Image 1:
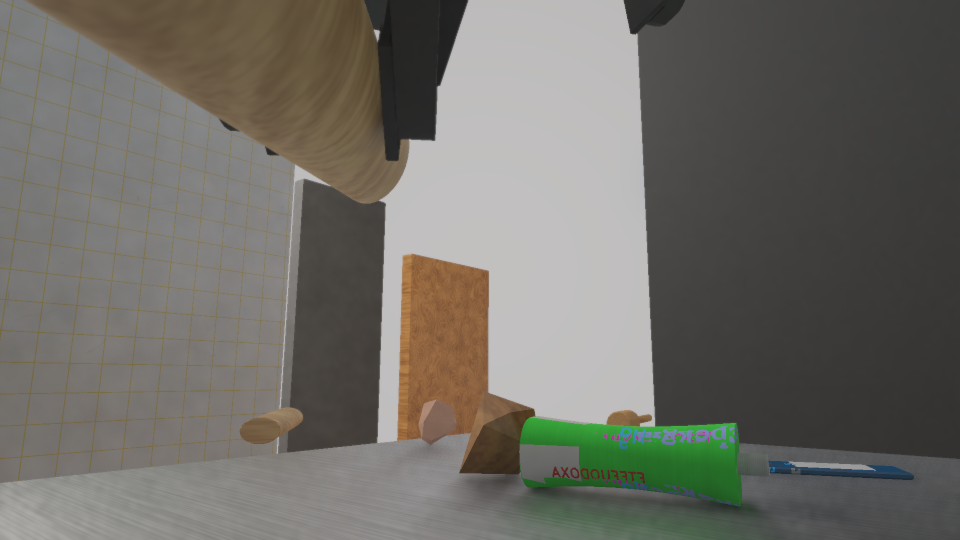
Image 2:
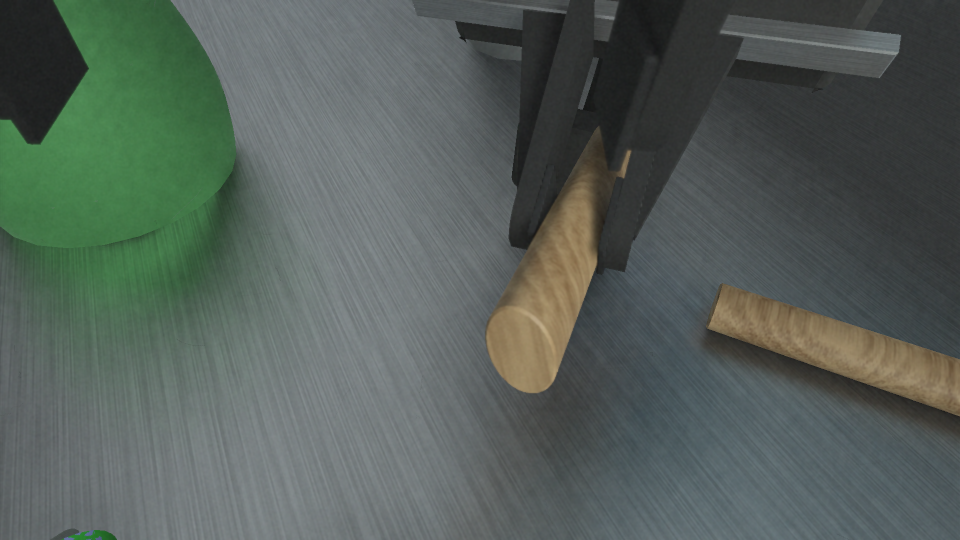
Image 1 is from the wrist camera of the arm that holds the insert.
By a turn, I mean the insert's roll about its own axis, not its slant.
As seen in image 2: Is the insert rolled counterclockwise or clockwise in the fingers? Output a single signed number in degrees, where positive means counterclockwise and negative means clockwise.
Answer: 17

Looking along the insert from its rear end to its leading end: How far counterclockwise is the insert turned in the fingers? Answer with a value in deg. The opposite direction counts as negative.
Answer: -17

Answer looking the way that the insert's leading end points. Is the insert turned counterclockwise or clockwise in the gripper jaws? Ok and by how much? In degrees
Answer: Clockwise, 17°

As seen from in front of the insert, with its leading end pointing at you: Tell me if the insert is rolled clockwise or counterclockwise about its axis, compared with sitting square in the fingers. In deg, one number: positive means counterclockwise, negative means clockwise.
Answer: 17
